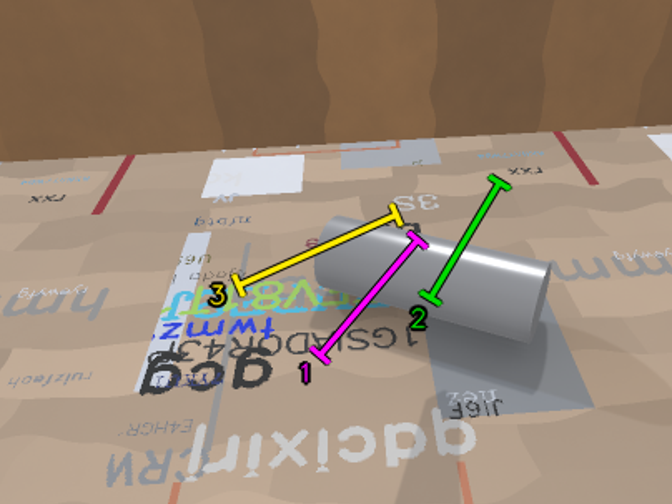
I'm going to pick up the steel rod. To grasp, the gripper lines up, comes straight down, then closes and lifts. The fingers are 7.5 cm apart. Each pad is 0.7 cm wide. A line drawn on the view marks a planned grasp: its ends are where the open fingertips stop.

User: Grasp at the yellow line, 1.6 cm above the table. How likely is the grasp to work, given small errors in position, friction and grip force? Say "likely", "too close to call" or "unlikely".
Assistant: unlikely
